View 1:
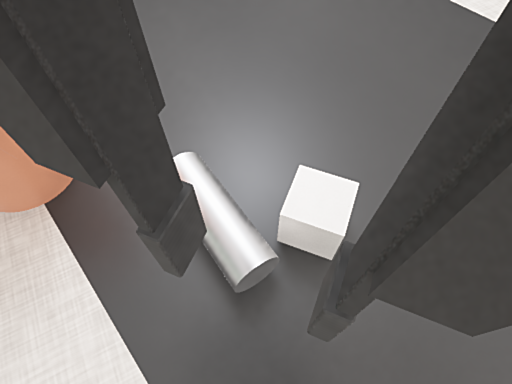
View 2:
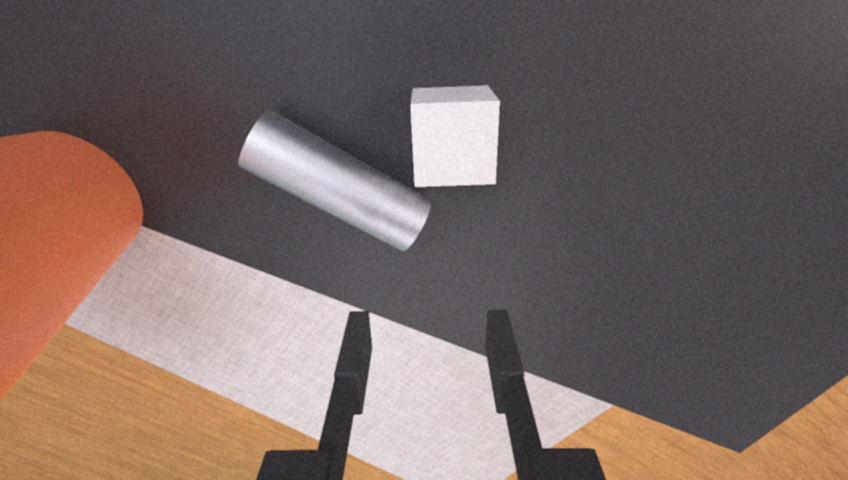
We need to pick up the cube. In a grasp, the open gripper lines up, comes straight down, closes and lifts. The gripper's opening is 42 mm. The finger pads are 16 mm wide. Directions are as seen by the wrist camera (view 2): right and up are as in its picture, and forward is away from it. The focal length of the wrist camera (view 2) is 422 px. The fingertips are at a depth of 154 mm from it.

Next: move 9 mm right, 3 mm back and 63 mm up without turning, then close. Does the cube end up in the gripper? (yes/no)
no

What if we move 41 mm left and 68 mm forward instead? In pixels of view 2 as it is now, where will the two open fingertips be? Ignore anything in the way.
(310, 302) and (390, 301)

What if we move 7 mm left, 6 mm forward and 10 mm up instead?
(354, 300) and (464, 299)

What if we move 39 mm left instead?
(264, 330) and (378, 329)

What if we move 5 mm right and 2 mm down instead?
(386, 334) and (500, 333)
